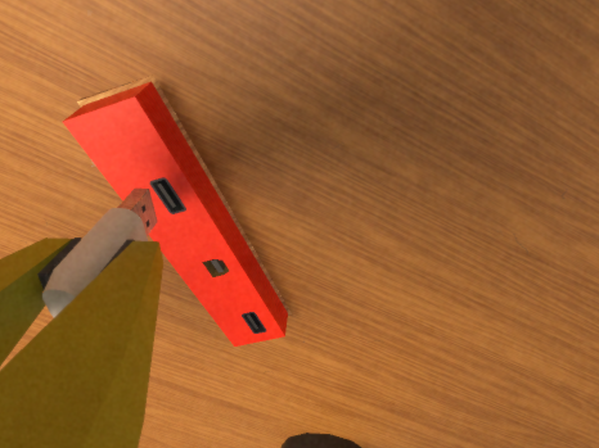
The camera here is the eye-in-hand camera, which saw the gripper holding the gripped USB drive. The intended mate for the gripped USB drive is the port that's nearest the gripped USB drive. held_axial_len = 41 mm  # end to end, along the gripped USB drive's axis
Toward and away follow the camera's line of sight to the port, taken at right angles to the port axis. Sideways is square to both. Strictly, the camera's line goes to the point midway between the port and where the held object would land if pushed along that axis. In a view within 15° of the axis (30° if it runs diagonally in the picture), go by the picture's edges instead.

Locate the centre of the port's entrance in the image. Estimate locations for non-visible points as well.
(168, 196)
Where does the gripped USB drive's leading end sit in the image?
(146, 205)
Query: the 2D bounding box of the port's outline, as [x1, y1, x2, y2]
[151, 179, 184, 212]
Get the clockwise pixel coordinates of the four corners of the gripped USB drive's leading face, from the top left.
(134, 187), (149, 188), (158, 221), (143, 220)
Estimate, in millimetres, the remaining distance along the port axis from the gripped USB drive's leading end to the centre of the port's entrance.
12 mm
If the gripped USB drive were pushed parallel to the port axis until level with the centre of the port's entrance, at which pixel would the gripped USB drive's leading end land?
(160, 183)
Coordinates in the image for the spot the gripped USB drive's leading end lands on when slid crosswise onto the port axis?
(155, 218)
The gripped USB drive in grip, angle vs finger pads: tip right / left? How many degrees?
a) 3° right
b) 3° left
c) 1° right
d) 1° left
a
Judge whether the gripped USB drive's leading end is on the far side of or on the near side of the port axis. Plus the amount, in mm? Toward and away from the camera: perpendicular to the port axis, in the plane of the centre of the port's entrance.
Near side, 3 mm
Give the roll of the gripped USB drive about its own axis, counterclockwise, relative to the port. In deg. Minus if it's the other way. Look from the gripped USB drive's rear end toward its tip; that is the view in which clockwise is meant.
-20
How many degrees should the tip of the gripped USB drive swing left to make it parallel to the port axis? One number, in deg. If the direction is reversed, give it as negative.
4
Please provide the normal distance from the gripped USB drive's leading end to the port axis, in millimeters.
5 mm
